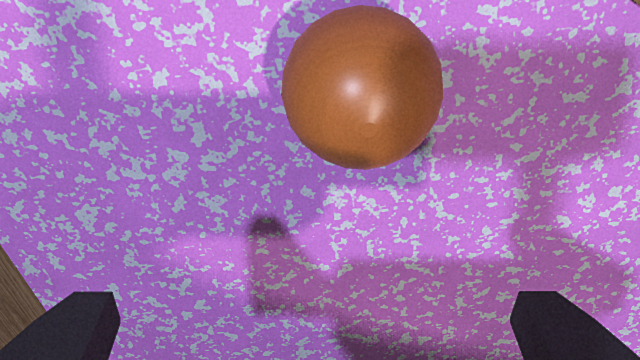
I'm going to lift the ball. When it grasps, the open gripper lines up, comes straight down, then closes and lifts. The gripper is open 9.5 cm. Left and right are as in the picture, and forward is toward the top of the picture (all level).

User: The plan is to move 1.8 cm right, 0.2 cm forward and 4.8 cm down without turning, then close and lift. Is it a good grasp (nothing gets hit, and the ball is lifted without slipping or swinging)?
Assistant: No.

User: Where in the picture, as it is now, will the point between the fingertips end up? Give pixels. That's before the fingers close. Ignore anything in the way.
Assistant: [372, 178]

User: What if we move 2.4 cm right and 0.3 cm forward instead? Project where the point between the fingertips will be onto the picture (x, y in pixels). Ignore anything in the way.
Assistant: [417, 293]

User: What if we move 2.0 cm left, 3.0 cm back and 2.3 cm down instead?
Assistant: [250, 312]

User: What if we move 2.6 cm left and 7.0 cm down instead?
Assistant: [237, 149]

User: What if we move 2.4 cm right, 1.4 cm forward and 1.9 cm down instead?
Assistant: [410, 205]

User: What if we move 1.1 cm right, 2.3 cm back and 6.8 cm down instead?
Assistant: [343, 205]

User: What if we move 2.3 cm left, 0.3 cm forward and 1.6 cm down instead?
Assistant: [229, 251]

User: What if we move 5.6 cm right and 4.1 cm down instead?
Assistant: [499, 197]

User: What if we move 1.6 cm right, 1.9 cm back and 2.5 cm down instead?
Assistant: [368, 281]
